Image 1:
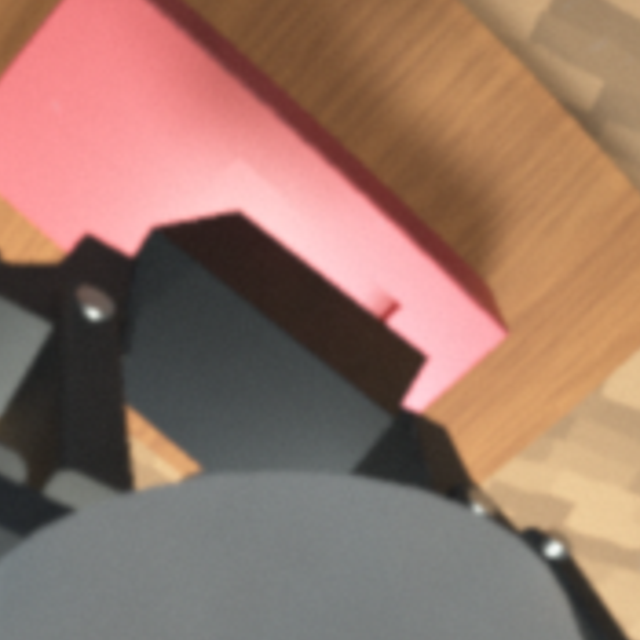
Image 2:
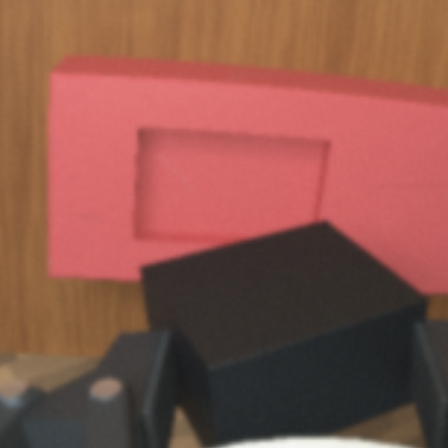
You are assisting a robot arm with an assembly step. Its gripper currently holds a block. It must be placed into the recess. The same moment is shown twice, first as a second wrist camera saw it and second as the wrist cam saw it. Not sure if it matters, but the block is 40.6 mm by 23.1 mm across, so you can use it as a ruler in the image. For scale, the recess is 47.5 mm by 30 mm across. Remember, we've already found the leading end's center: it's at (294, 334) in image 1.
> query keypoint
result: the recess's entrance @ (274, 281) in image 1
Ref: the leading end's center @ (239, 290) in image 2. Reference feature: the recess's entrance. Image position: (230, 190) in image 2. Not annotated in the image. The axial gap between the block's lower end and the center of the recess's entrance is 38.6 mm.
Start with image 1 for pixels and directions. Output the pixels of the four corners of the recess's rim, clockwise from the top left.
(238, 156), (402, 306), (306, 395), (145, 256)
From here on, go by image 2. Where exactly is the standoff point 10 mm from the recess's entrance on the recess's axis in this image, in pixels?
(233, 204)
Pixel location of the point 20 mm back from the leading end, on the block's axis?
(283, 340)
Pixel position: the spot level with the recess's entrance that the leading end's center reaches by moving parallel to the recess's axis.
(225, 220)
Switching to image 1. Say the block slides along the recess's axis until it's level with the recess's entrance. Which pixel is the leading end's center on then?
(302, 257)
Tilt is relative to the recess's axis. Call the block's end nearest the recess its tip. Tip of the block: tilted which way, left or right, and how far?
15° to the right
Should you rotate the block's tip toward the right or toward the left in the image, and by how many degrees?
Toward the left, 15°
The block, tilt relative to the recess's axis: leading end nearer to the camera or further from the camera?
Further
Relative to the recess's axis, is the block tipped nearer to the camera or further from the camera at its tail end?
Nearer
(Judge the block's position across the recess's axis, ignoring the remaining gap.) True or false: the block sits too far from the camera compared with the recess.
False
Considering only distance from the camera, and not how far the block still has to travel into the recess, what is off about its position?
It is too close to the camera
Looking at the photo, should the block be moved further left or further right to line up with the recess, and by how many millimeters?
Further left, 5 mm
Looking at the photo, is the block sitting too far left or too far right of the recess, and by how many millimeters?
Too far right, 5 mm
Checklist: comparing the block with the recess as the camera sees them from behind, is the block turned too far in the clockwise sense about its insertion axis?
No
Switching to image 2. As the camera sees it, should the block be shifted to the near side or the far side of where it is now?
the near side
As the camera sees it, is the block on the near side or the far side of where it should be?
the far side
